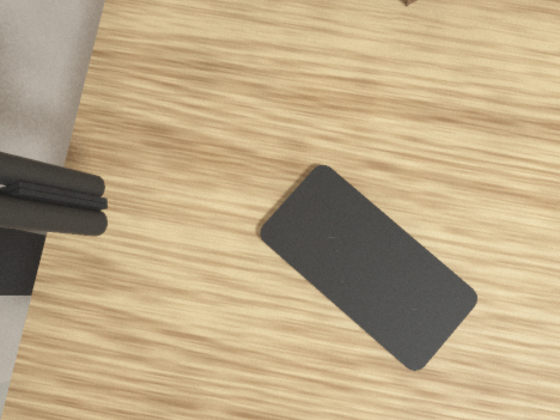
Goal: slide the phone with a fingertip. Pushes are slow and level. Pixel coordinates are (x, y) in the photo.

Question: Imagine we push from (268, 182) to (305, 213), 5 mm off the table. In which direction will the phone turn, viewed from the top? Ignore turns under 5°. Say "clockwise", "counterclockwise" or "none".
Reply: none
